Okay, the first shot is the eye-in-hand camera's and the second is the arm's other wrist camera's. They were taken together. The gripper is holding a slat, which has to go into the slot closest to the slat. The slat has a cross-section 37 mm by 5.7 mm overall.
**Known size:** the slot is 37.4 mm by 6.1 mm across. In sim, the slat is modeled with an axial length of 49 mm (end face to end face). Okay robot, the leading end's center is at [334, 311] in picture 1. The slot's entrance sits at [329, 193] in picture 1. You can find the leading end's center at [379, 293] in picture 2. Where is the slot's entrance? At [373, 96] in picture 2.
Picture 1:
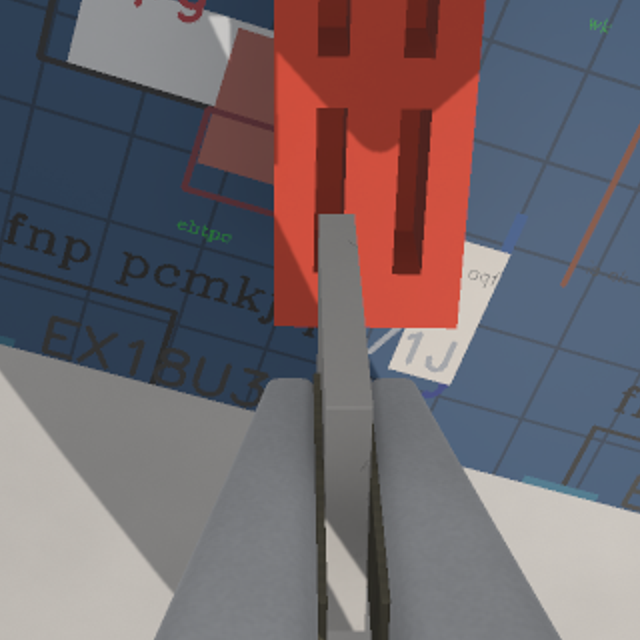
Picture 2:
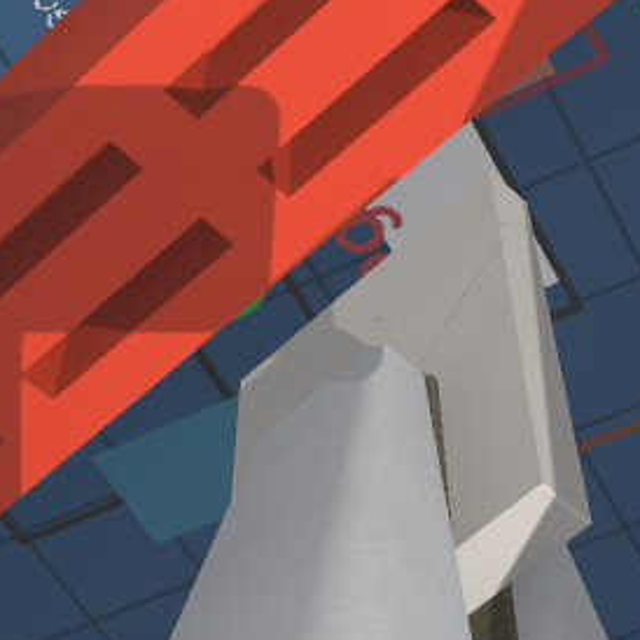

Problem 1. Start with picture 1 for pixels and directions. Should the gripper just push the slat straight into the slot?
Yes. It's lined up and straight, so guide it straight in.
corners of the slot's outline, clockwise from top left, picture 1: [316, 107], [347, 108], [342, 273], [313, 273]
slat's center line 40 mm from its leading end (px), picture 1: [343, 477]
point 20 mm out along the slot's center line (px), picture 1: [331, 240]
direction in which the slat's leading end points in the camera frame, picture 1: [0.00, -0.44, 0.90]
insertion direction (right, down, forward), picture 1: [0.01, -0.43, 0.90]
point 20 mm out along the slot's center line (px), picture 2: [375, 174]
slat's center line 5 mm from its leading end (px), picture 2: [381, 320]
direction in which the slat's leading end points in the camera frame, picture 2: [0.00, -0.44, 0.90]
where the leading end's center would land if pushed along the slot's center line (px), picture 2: [373, 96]
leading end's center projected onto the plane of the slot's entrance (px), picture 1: [329, 193]
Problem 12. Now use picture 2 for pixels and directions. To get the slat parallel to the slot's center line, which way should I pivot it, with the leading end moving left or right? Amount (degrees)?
0°
